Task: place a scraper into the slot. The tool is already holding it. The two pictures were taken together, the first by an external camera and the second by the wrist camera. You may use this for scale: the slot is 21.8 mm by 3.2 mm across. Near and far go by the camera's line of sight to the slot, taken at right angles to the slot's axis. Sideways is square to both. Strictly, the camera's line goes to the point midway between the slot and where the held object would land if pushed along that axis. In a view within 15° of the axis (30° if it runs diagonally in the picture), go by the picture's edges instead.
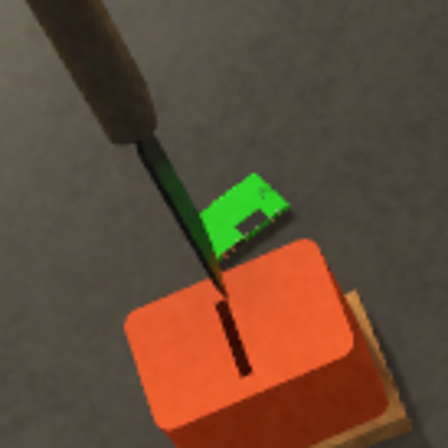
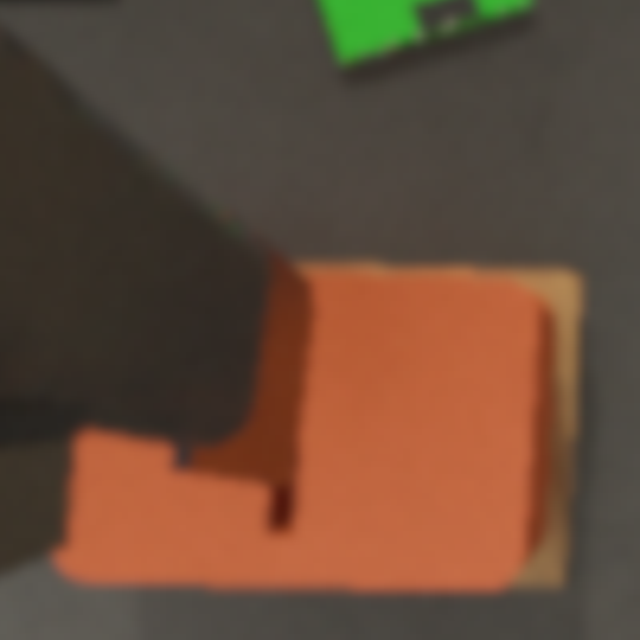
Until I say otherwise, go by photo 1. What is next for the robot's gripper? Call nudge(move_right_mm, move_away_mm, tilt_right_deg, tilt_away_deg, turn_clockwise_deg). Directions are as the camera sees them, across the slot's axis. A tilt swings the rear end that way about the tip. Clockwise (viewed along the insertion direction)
nudge(-6.0, -4.0, -3, -3, -2)
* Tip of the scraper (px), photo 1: (219, 271)
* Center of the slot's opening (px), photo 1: (233, 338)
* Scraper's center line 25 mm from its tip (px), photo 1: (185, 211)
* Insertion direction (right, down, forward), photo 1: [0.18, 0.40, 0.90]
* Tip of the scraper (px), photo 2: (303, 388)
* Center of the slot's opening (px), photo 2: (287, 434)
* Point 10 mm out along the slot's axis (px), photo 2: (270, 436)
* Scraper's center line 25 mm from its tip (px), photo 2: (266, 370)
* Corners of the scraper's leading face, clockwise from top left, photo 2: (309, 310), (316, 311), (297, 466), (290, 466)
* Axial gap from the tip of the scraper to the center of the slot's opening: 22 mm
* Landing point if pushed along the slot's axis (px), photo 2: (336, 388)
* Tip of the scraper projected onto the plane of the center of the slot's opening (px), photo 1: (246, 311)

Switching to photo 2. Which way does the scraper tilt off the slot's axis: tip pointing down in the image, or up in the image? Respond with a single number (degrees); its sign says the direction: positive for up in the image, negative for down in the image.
-4

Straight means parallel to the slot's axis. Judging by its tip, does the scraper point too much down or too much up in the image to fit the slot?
down
